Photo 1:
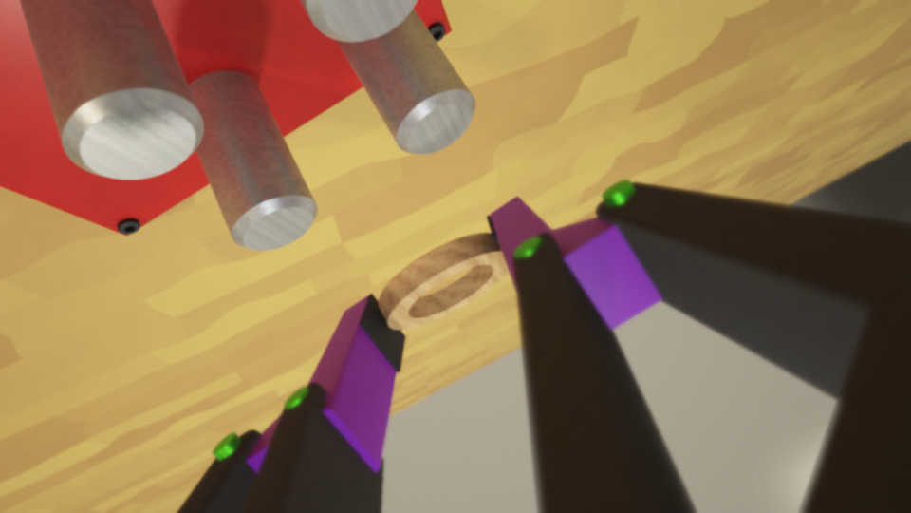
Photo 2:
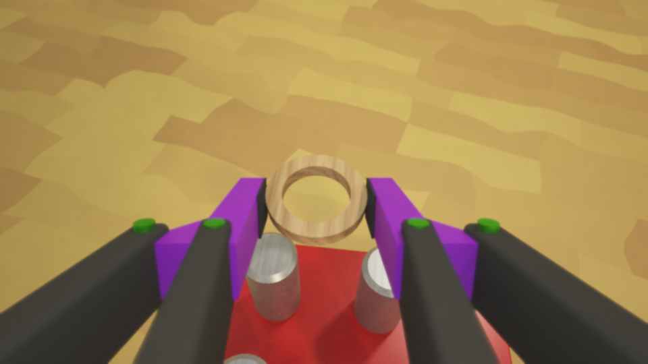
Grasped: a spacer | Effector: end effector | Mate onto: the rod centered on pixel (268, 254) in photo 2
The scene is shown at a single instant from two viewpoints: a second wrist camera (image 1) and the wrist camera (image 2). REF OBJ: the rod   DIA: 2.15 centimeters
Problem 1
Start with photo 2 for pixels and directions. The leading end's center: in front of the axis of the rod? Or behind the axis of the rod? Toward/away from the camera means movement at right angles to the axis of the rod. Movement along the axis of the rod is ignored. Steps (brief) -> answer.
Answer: Photo 2: leading end at (316, 202), rod at (268, 254)
Photo 1: leading end at (440, 273), rod at (440, 129)
Let g be the gap along the axis, d the offset away from photo 2's camera, and s the offset to the right in photo 2
s ≈ 18.2 mm
In photo 2 it looks 12.9 mm out along the axis: 0.47 g + 0.88 d - 0.11 s = 12.9
In photo 1 it looks 27.3 mm out along the axis: 0.86 g + 0.51 d + 0.1 s = 27.3
Solving: g = 28.7 mm, d = 1.6 mm
Answer: behind

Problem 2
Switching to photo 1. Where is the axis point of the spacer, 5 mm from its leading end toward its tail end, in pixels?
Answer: (451, 291)

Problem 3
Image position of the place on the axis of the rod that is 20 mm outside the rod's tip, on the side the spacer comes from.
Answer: (482, 194)

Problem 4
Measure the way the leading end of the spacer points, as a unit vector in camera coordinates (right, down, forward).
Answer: [-0.47, -0.81, 0.36]

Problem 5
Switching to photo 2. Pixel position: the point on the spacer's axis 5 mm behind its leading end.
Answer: (316, 193)

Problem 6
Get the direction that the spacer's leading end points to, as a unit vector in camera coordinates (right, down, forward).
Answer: [0.00, 0.63, 0.78]

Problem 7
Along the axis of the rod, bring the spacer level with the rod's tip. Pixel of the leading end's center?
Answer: (316, 244)

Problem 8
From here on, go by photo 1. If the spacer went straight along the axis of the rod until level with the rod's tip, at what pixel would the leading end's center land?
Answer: (387, 177)

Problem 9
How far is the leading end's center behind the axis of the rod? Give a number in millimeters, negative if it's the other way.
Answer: 6.3

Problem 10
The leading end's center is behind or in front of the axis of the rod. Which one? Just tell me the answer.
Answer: behind
